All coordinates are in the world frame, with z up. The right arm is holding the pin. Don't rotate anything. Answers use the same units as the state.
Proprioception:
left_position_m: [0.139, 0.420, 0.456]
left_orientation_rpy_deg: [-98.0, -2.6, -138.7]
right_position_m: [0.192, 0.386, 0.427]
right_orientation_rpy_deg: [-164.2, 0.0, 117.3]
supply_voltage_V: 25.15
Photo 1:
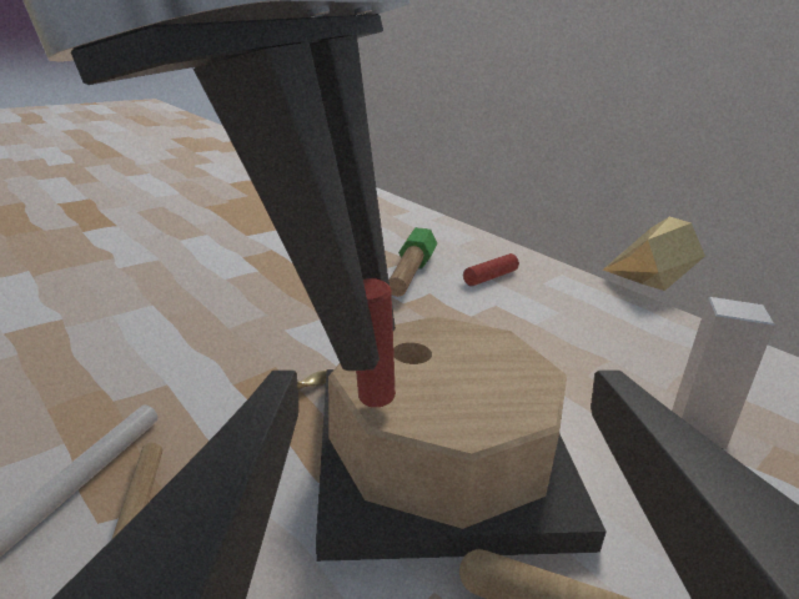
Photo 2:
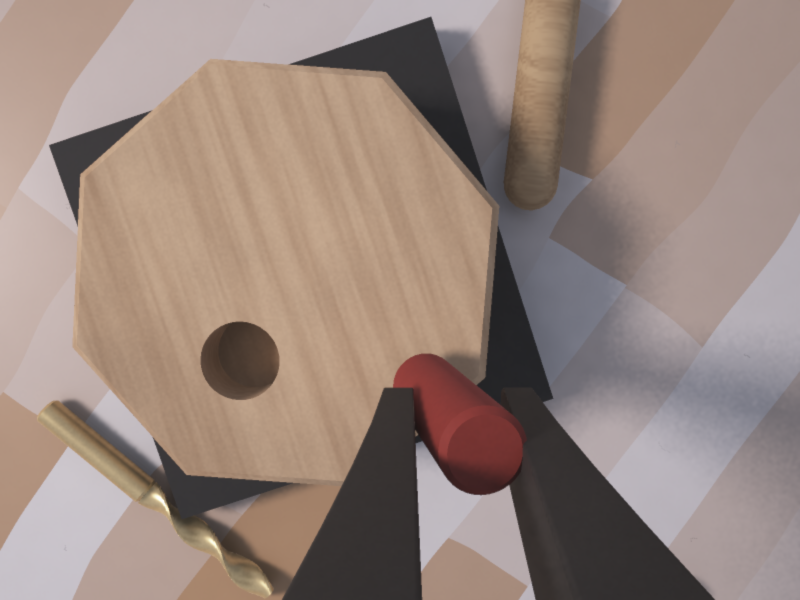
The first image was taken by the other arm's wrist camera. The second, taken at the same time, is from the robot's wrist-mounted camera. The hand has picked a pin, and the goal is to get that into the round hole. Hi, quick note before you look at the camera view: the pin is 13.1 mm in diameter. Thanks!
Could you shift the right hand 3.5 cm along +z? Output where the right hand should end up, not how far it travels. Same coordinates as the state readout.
[0.192, 0.386, 0.462]
